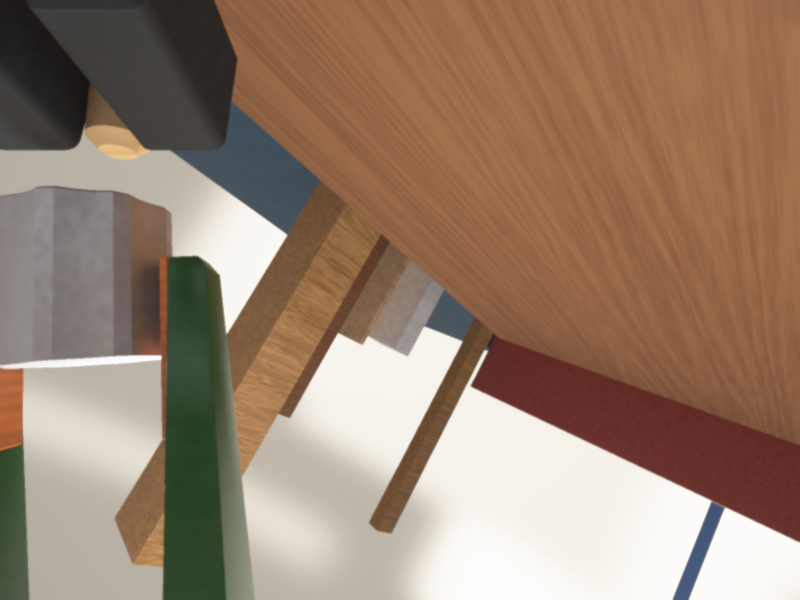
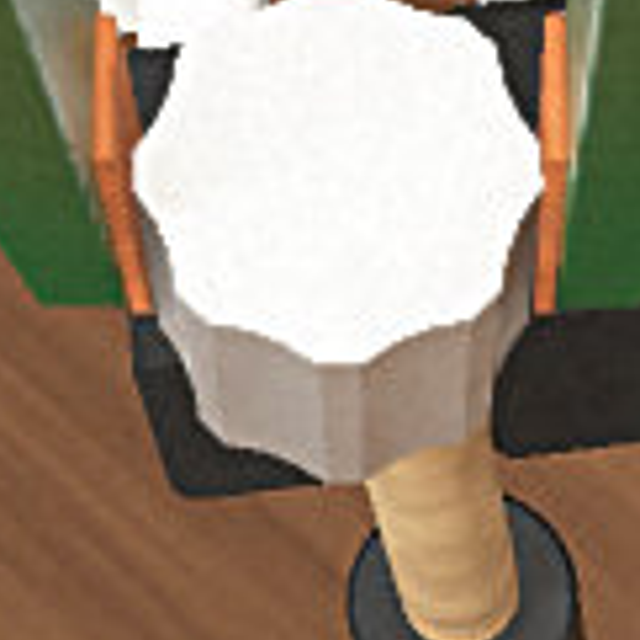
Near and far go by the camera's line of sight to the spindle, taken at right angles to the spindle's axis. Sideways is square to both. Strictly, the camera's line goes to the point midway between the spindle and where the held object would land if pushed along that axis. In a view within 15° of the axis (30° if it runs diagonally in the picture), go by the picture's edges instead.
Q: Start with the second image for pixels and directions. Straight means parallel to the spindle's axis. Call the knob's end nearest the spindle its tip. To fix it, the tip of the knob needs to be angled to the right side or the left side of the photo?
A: It needs to be angled to the right side.
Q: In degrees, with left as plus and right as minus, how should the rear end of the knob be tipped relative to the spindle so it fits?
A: +5°
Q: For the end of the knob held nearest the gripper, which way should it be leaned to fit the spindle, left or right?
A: left
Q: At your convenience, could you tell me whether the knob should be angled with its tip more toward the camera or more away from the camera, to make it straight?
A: Toward
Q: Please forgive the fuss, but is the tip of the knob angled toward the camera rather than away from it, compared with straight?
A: No
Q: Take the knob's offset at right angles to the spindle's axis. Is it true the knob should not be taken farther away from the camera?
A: Yes
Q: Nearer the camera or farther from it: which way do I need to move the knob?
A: Nearer the camera.
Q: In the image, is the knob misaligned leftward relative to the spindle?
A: Yes
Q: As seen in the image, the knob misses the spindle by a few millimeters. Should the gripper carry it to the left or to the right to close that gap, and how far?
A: To the right, 2.4 mm
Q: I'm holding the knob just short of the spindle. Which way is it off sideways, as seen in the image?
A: Left.
